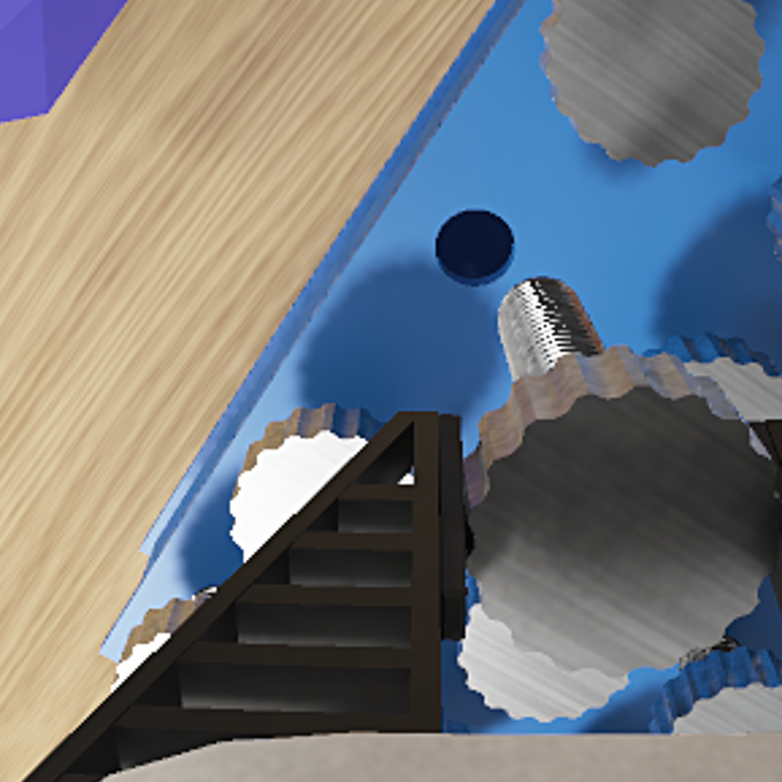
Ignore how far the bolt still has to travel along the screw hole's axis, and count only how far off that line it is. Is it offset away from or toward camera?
Away

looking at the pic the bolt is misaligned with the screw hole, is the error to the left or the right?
to the right

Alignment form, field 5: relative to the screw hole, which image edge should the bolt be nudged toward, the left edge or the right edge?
Left edge

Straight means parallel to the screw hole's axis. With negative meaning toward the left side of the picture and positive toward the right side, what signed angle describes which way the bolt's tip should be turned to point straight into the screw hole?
+2.1°

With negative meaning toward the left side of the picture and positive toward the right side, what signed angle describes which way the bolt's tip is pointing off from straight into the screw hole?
-2.1°

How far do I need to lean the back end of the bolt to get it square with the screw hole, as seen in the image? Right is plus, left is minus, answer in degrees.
-2.1°
